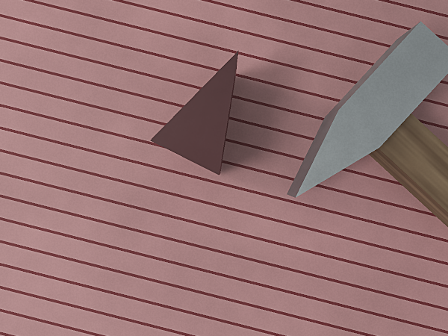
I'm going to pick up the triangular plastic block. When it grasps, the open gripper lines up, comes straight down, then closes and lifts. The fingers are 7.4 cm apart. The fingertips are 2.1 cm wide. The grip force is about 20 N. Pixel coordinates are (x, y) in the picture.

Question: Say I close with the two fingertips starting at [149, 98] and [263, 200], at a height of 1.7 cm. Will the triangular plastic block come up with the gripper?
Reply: Yes.
